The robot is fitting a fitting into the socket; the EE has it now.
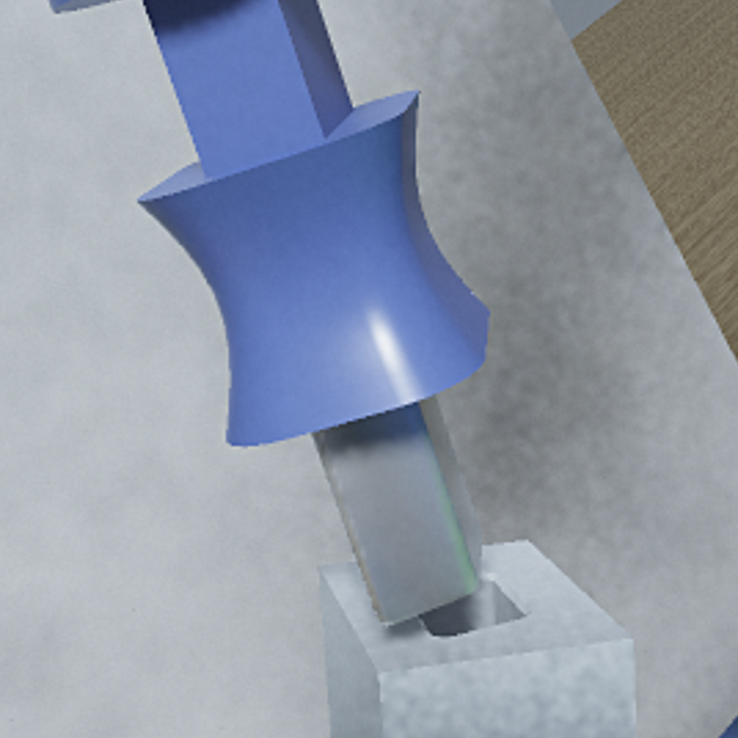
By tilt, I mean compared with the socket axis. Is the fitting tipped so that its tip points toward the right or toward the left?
Its tip points toward the right.
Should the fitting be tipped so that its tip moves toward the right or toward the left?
Its tip should move toward the left.
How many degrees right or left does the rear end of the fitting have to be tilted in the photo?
15° right.
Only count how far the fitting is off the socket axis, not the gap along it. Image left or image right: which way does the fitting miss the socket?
Image left
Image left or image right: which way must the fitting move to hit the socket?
Image right
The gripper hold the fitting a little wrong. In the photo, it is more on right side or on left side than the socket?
Left side
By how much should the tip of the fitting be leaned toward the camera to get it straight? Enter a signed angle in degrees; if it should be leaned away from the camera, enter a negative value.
4°
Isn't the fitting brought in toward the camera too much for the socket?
Yes
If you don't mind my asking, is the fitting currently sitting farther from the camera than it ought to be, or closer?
closer
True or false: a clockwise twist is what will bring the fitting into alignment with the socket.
False
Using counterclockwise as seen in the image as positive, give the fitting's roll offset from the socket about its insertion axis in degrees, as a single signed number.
-18
